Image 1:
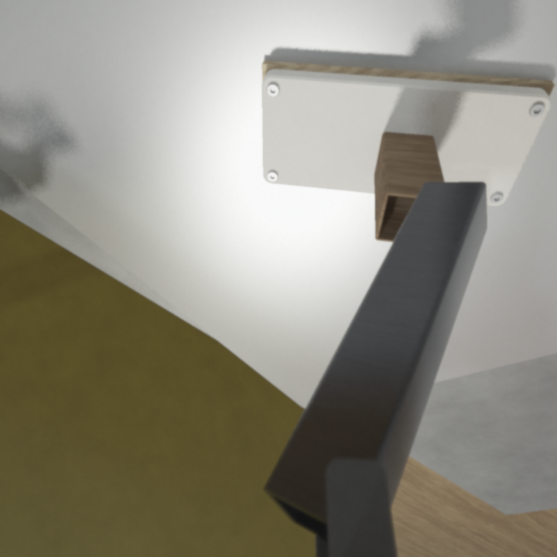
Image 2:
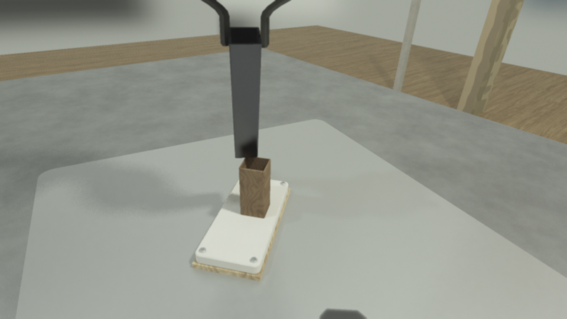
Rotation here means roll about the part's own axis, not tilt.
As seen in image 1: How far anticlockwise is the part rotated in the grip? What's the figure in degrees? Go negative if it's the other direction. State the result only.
19
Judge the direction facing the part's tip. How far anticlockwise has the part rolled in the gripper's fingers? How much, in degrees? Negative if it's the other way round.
-19
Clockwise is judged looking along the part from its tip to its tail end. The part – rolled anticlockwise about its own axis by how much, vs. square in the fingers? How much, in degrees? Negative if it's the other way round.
-19
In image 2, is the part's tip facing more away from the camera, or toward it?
away
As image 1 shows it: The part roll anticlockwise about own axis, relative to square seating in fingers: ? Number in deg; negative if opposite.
19
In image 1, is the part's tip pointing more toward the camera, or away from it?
away
